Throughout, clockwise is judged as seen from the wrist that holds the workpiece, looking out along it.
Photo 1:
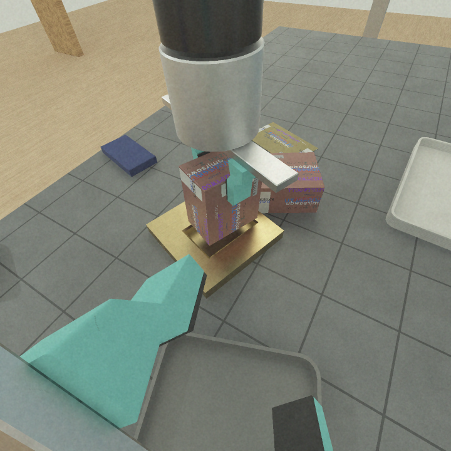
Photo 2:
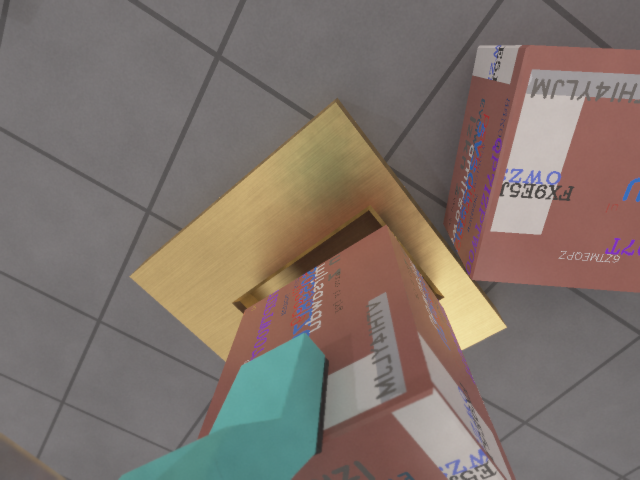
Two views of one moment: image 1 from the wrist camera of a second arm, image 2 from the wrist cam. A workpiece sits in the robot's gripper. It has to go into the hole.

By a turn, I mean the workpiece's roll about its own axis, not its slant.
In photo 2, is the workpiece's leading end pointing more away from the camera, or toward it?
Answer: Away
